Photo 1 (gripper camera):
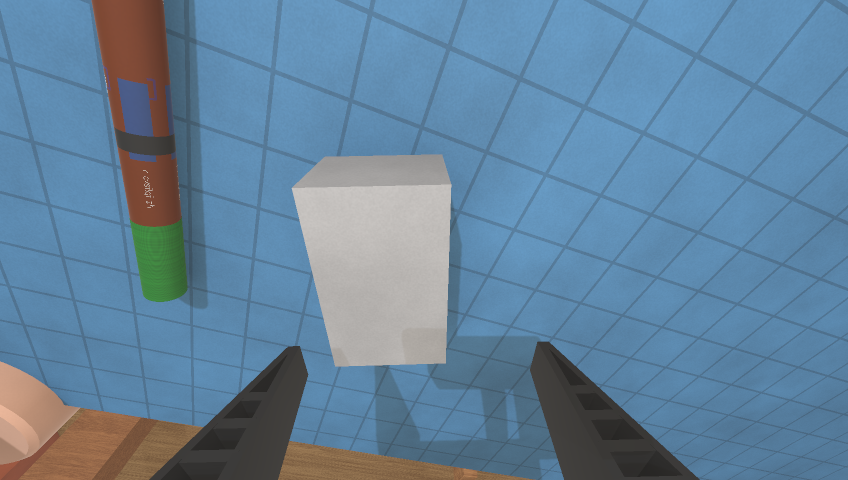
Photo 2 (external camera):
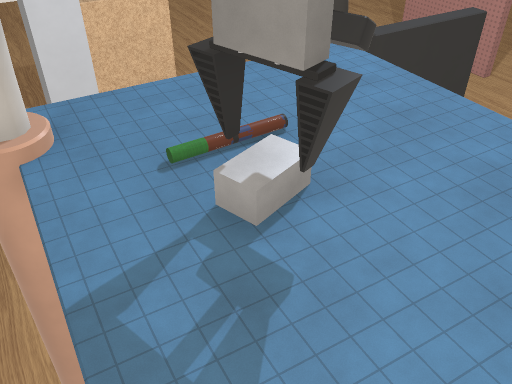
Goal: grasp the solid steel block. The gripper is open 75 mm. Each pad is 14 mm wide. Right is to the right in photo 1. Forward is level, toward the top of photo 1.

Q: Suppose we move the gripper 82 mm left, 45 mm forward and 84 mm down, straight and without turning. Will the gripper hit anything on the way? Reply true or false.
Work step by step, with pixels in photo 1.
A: Path of the gripper's tip: (419, 358) to (250, 155)
Height above the table: 57 mm to -28 mm
After 42 mm, a finger hits the solid steel block at (447, 301).
Answer: true

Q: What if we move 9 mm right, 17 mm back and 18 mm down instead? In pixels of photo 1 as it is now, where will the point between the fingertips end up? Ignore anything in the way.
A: (441, 349)

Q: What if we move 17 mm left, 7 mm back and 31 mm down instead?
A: (378, 309)

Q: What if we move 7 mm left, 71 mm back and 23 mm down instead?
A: (407, 415)

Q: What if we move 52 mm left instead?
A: (257, 361)
